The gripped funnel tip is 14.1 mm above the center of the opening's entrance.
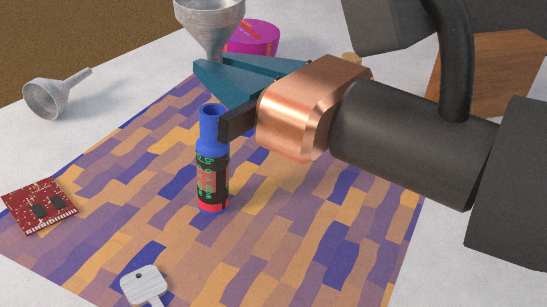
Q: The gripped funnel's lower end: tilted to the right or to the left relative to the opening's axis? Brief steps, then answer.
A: Lower end at (218, 95)
50 mm back along its center line: (211, 22)
If it were straight, that would be at (218, 20)
The difference has a component of 6.6 px to the left
At about 1.79 px/mm, that's 6.6 / 1.79 = 3.7 mm
Its upper end leans asin(3.7 / 50) = 4° that way, so its lower end points to the right
Answer: right
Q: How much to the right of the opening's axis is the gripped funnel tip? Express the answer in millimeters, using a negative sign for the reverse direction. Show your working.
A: Lower end at (218, 95), opening at (212, 109)
Gap along the axis ≈ 14.1 mm
Pushed straight in, it lands at (218, 114)
Its miss has a component of 5.7 px to the right
Scale that way ≈ 1.54 px/mm
Offset = 5.7 / 1.54 = 3.7 mm
Answer: 3.7
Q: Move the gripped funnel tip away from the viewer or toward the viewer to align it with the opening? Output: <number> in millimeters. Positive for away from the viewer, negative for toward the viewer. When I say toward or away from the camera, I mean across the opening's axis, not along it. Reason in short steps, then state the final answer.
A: Lower end at (218, 95), opening at (212, 109)
Gap along the axis ≈ 14.1 mm
Pushed straight in, it lands at (218, 114)
Its miss has a component of 4.7 px toward the viewer
Scale that way ≈ 0.84 px/mm
Offset = 4.7 / 0.84 = 5.6 mm
Answer: 5.6
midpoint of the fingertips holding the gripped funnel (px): (204, 61)
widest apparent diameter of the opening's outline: 20 px
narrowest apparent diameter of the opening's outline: 11 px
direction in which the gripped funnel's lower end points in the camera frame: [0.00, 0.73, 0.68]
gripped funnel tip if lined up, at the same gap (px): (212, 91)
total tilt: 6°
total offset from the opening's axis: 6.7 mm
